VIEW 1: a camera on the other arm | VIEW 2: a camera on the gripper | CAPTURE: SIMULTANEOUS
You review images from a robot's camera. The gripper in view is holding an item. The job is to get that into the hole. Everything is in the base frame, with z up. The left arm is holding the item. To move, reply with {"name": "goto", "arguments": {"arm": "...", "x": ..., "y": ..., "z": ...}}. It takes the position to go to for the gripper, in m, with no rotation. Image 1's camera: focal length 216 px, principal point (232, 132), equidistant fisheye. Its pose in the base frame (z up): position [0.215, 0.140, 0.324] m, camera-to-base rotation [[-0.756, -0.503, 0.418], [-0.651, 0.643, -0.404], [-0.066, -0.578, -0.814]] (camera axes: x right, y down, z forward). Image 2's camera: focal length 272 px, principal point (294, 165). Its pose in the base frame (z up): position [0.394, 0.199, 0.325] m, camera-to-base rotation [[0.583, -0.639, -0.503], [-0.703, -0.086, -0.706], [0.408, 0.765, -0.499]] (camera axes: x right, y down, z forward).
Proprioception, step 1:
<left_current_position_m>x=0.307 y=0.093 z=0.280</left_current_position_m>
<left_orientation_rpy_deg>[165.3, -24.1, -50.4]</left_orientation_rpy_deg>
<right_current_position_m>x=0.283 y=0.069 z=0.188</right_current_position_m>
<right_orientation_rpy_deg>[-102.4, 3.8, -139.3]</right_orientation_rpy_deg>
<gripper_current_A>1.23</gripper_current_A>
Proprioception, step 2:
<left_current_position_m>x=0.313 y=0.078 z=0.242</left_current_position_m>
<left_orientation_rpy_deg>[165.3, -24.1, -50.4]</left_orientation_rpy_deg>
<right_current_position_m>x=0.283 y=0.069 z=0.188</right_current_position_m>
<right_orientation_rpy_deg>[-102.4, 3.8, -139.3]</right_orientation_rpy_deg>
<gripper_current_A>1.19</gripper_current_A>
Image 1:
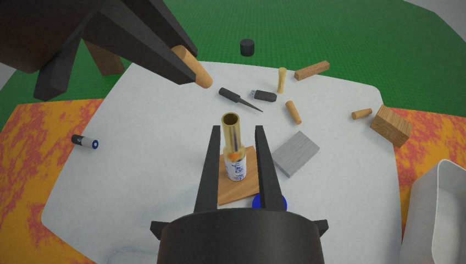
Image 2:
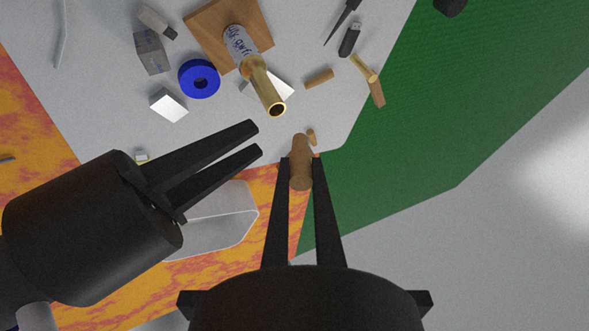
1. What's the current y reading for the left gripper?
0.078 m
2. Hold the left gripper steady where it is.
{"name": "goto", "arguments": {"arm": "left", "x": 0.313, "y": 0.078, "z": 0.242}}
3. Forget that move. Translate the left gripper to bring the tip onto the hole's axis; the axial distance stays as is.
{"name": "goto", "arguments": {"arm": "left", "x": 0.302, "y": 0.069, "z": 0.242}}
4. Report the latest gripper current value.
1.19 A
